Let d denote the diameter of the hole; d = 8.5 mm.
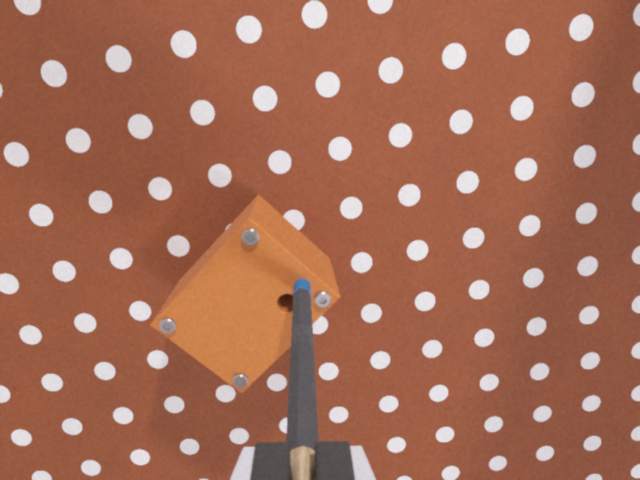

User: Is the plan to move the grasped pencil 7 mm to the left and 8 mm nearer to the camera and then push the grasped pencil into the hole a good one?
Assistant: Not yet. That move goes the wrong way. Move the grasped pencil 7 mm to the left and 8 mm further from the camera. Then push it straight in.
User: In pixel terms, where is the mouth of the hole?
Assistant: (287, 303)
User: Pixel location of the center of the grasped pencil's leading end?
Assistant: (302, 285)
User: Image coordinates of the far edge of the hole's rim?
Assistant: (287, 312)
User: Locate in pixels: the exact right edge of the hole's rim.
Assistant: (297, 303)
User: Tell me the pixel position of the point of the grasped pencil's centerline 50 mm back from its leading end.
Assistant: (302, 343)
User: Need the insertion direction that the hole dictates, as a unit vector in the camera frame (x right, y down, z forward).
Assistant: [-0.05, -0.29, 0.96]
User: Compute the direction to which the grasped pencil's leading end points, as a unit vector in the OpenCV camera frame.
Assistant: [-0.02, -0.27, 0.96]
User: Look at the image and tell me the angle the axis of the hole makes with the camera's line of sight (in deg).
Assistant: 24°
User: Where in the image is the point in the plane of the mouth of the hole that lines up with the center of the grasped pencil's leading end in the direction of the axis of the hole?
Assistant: (302, 285)
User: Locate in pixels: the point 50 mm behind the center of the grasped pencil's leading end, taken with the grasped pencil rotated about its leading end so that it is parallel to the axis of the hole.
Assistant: (306, 347)
